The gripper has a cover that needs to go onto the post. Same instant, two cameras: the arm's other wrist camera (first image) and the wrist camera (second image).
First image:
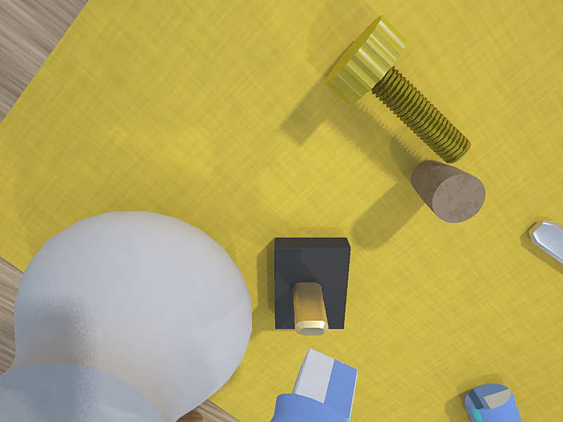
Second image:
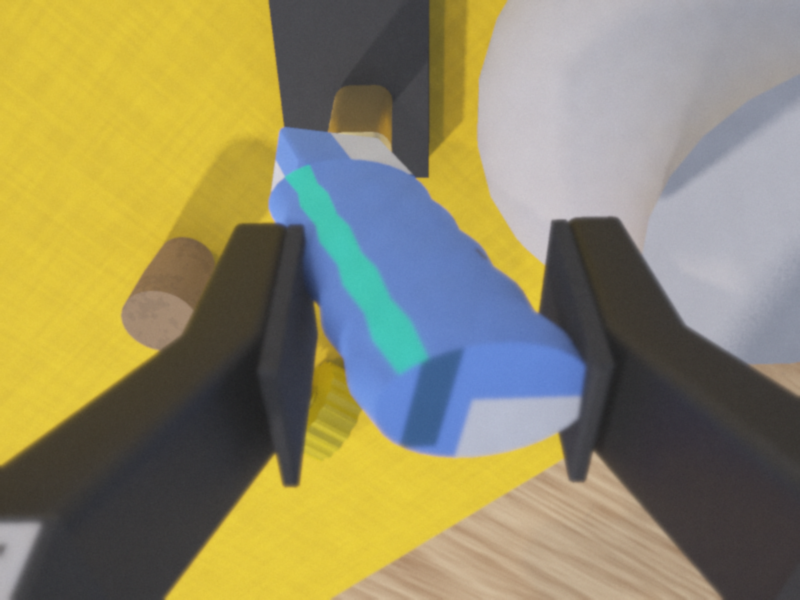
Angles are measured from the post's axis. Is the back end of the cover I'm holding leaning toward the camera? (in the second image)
Yes.
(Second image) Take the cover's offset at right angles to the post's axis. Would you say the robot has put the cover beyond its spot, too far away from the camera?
No
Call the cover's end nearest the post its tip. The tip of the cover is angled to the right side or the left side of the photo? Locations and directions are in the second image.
It is angled to the left side.
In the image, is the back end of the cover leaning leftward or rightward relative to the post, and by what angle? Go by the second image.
Rightward, 17°
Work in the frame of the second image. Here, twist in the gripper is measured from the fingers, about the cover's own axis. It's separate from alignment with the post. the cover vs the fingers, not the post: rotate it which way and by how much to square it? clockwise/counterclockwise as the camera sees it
counterclockwise, 14°
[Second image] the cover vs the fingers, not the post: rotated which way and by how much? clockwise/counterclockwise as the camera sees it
clockwise, 14°
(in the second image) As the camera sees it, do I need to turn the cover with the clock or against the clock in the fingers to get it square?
against
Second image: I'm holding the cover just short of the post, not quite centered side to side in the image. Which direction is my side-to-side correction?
Rightward.
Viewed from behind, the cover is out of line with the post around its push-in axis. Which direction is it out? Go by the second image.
Clockwise
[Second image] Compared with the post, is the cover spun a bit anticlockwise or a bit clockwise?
clockwise
